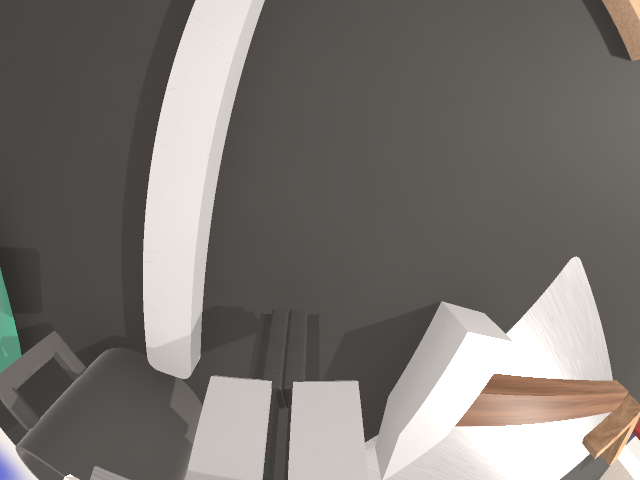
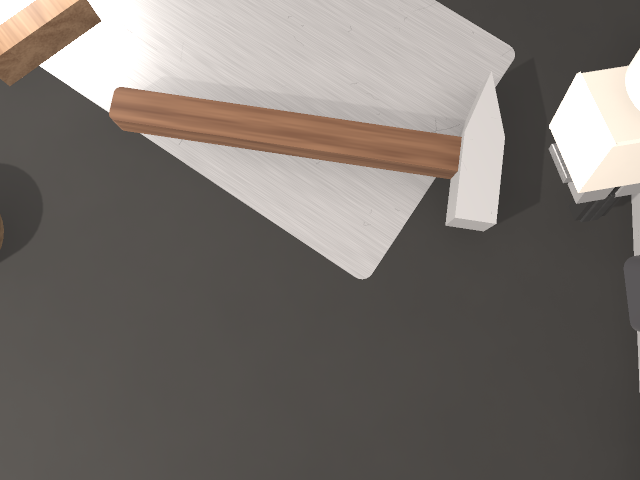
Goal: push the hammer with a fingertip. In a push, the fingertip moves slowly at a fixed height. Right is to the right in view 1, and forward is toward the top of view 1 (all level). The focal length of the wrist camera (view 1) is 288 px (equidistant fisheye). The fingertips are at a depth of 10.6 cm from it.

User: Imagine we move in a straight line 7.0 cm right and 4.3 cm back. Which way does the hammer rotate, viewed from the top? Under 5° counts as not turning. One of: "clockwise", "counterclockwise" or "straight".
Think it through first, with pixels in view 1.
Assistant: The push goes from (290, 321) to (442, 391).
In view 1, it goes mostly right.
The center of mass is at (459, 396).
The push's line passes through the center of mass.
Pushing right, through the center of mass, slides it with almost no turn.
Answer: straight

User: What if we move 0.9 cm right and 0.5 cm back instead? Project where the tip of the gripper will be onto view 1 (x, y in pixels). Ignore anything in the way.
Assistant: (315, 333)

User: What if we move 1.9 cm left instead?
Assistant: (240, 320)

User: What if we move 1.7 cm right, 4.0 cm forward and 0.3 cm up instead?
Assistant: (337, 219)

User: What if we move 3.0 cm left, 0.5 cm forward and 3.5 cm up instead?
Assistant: (177, 361)
